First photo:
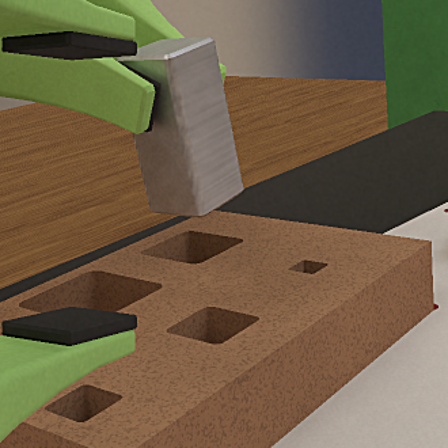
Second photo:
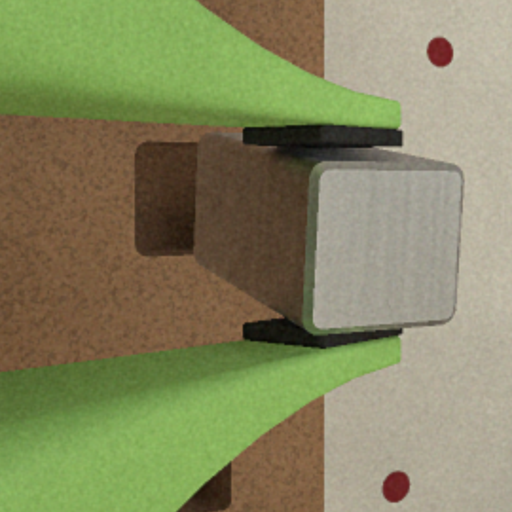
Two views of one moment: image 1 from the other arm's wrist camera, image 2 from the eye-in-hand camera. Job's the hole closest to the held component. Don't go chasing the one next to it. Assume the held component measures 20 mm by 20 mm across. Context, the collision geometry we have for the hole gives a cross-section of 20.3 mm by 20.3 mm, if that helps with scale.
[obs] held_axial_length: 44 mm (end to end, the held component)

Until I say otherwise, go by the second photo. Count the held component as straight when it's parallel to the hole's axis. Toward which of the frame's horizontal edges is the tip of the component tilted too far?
Toward the top edge
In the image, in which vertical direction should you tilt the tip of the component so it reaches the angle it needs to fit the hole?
Down
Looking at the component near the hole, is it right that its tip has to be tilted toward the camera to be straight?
Yes
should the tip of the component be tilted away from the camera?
no
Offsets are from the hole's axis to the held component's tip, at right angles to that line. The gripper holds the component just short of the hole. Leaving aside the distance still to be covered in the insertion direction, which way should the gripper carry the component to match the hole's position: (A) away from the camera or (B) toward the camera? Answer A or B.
A
